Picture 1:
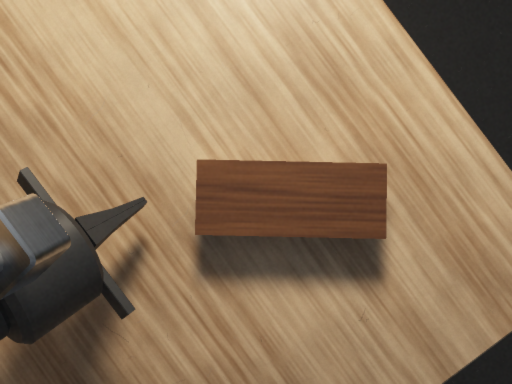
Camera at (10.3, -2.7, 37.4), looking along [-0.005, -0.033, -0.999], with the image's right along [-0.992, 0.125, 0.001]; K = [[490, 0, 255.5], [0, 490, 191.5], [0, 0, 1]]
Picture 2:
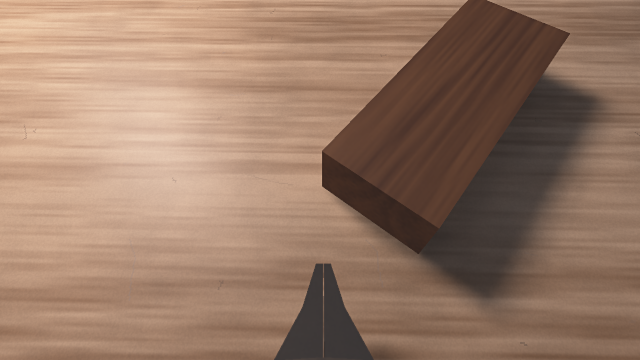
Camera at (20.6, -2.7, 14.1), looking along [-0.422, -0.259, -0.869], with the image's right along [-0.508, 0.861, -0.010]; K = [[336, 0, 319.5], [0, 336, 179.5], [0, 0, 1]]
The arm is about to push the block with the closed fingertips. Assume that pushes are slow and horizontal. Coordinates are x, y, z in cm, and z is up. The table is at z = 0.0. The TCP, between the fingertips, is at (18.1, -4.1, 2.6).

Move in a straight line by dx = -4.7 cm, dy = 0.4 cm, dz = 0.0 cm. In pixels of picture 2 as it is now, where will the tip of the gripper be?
(390, 175)

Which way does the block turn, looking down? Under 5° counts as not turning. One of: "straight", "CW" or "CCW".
straight

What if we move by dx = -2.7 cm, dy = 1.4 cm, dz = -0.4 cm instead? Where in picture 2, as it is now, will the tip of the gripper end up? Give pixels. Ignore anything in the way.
(391, 233)

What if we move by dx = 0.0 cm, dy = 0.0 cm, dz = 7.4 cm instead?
(322, 151)

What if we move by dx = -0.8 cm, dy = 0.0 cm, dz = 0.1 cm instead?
(335, 252)

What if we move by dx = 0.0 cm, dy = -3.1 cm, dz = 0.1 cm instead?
(250, 229)

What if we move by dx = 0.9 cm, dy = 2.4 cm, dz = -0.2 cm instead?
(374, 339)
